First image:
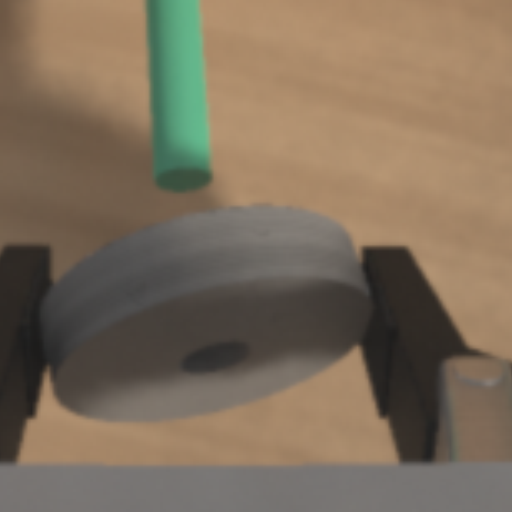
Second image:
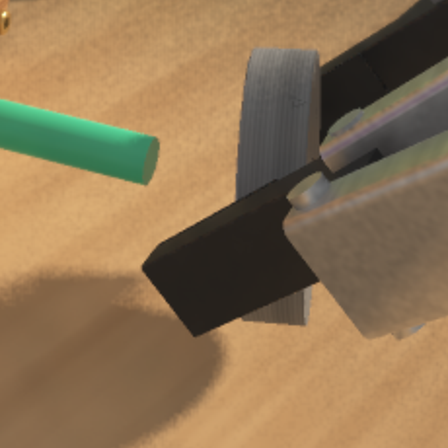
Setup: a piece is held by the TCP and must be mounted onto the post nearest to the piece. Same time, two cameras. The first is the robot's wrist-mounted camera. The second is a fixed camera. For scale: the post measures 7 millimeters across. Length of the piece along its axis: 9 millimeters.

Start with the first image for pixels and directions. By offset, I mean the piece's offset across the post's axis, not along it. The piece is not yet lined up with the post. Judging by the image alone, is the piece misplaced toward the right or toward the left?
Toward the right
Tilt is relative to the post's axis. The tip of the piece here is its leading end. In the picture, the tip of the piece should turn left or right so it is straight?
right
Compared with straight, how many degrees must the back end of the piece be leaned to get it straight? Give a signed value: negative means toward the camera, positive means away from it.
+6°
